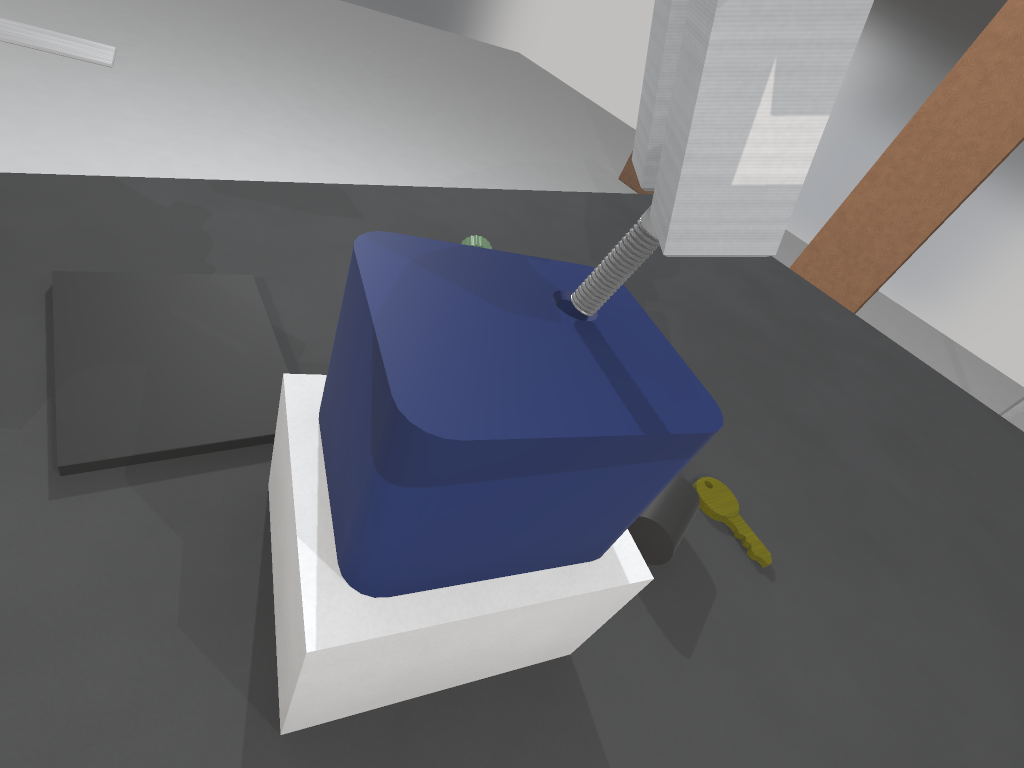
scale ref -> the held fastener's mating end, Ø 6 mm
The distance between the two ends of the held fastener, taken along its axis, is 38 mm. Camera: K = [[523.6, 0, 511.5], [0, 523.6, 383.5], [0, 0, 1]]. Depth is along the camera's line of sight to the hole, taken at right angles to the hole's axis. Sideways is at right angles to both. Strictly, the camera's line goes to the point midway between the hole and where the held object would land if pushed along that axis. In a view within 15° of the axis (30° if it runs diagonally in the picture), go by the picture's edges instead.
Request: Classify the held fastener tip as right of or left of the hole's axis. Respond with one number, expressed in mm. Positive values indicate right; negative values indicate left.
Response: 1.2

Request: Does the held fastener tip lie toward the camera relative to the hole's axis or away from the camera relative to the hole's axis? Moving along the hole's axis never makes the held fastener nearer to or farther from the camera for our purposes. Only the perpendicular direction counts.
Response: toward

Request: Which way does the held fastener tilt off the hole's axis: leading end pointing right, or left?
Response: left

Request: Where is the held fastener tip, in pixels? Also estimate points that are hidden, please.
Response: (582, 305)

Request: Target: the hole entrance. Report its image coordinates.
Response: (575, 305)

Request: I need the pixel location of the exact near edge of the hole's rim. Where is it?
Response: (570, 312)

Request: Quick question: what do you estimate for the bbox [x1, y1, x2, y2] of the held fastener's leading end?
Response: [570, 294, 593, 316]

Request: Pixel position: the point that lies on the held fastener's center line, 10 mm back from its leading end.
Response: (615, 268)

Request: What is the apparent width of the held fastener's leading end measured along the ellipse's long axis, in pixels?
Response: 30

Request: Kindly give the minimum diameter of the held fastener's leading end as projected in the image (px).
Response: 13

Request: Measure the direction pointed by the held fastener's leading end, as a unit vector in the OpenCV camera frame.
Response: [-0.54, 0.58, 0.60]

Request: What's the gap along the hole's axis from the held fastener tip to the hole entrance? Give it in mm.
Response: 2.0 mm

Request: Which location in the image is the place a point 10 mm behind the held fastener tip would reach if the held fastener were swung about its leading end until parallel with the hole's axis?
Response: (606, 261)

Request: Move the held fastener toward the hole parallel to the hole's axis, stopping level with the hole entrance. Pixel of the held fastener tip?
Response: (577, 313)
